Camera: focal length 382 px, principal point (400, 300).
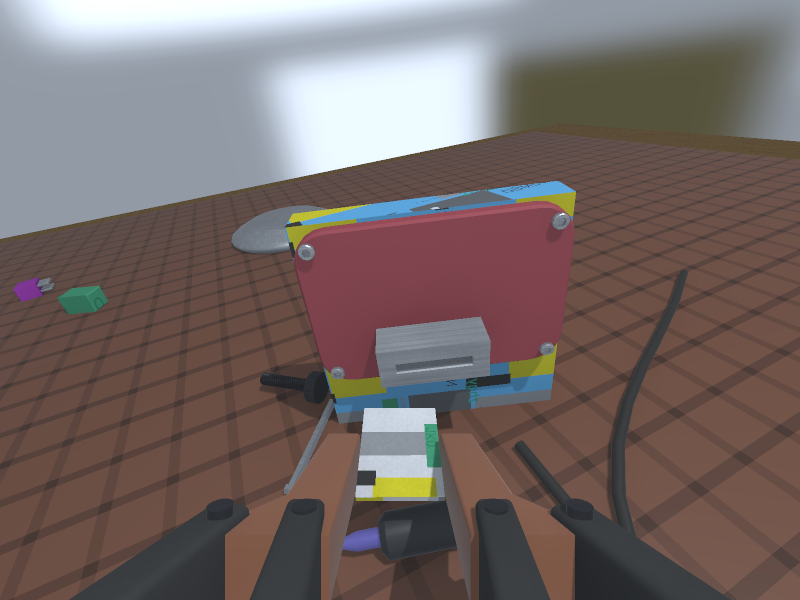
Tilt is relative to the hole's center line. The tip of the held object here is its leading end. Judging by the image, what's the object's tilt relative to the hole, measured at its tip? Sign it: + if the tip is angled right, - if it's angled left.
2°
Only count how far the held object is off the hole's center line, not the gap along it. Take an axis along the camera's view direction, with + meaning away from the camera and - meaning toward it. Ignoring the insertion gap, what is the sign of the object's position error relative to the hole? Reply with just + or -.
+
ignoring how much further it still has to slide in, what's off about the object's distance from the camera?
it's too far
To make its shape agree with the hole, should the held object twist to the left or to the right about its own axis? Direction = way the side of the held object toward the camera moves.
Left
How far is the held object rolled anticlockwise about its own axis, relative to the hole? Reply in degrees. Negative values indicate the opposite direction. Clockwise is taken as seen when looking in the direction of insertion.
-6
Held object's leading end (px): (399, 409)
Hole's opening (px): (434, 365)
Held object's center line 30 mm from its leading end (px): (400, 492)
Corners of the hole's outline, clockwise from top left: (396, 365), (472, 356), (472, 364), (397, 373)
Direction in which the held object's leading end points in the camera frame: [0.00, -0.50, 0.86]
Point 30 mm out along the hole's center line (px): (448, 440)
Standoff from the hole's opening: 4 mm
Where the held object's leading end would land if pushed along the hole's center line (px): (399, 401)
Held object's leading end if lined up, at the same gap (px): (435, 372)
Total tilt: 2 degrees
